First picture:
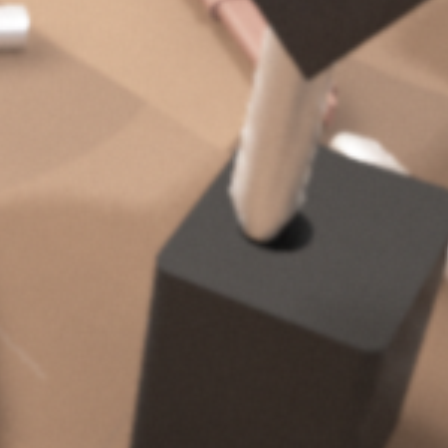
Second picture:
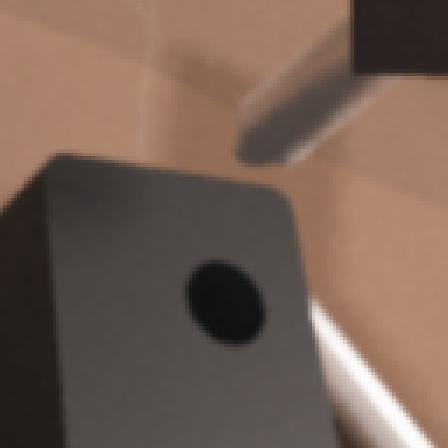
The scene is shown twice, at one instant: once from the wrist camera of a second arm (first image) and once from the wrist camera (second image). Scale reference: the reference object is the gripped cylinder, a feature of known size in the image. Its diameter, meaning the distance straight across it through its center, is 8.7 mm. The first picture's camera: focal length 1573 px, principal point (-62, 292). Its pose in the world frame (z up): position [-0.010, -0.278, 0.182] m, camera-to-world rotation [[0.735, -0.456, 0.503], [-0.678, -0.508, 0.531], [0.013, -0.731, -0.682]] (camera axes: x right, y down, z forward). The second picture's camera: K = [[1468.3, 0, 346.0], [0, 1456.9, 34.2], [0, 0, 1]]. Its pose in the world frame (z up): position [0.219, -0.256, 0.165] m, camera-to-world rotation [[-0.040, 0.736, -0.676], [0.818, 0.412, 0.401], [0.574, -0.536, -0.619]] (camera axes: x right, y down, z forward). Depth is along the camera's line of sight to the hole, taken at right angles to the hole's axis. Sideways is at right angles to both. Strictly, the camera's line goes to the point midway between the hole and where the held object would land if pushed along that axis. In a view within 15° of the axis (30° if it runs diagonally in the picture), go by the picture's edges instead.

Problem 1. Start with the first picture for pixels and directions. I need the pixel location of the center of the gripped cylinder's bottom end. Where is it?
(259, 228)
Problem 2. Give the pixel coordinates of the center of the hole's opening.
(276, 228)
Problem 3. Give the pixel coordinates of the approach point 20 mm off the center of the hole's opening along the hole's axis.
(301, 106)
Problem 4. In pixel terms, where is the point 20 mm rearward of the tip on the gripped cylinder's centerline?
(290, 93)
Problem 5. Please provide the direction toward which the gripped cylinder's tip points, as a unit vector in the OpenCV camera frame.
[-0.05, 0.75, 0.65]
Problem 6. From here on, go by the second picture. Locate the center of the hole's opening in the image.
(226, 303)
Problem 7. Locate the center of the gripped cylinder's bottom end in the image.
(247, 149)
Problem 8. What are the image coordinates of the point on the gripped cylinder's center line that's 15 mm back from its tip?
(326, 83)
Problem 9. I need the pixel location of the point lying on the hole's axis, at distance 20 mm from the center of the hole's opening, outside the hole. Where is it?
(331, 218)
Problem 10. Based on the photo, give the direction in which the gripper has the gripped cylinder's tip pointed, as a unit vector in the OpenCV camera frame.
[-0.57, 0.50, 0.65]
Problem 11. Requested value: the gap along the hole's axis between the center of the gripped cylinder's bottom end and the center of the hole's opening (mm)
10 mm
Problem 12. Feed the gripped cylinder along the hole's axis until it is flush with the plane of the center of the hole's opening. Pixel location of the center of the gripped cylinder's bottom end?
(198, 193)
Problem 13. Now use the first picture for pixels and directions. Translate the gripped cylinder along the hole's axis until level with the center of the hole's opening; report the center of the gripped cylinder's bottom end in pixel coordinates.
(246, 288)
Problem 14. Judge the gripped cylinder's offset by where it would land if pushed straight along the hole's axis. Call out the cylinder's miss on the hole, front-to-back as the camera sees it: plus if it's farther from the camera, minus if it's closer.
-13 mm
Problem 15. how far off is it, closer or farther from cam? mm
closer, 13 mm
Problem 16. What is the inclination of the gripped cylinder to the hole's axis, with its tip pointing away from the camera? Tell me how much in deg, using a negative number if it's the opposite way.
-3
